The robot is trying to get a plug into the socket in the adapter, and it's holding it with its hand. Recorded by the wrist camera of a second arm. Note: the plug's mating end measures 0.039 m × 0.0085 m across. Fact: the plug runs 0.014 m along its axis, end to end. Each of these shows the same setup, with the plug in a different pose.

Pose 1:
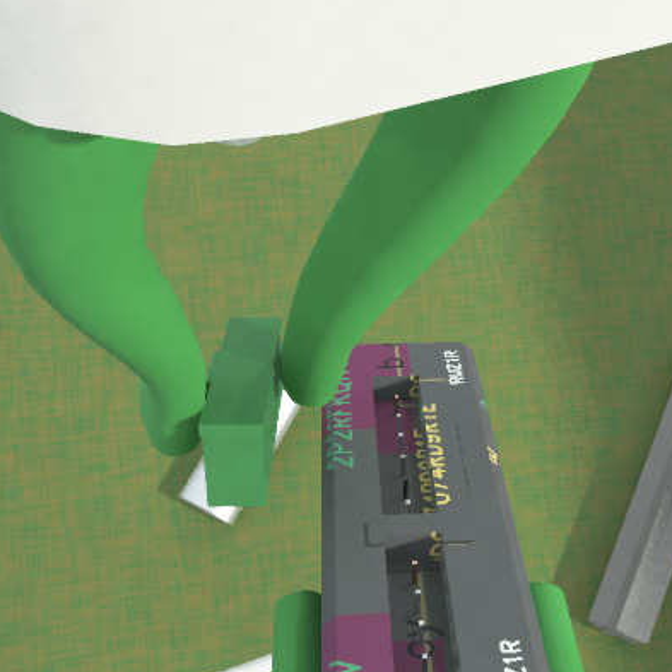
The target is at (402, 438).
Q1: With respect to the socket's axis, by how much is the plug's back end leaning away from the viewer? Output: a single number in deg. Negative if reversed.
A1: 8.2
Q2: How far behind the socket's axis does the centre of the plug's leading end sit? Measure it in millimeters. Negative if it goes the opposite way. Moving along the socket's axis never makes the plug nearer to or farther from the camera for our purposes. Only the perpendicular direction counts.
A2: -4.8
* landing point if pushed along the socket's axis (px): (251, 462)
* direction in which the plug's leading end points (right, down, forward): [-0.02, 0.89, 0.46]

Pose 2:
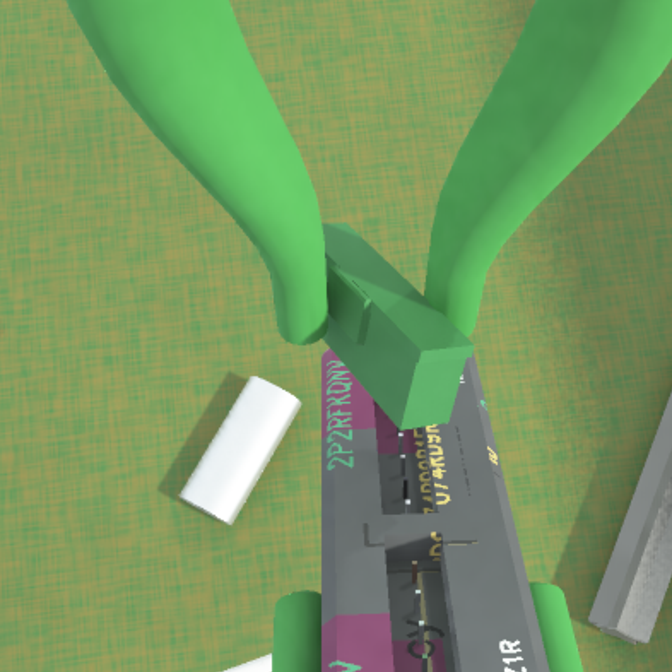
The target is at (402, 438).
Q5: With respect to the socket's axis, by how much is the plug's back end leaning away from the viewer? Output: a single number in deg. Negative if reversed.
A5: 2.0
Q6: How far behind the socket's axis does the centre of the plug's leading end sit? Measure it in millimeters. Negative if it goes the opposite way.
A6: -1.7
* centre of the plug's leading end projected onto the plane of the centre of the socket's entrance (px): (364, 444)
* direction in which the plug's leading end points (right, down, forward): [-0.19, 0.82, 0.54]
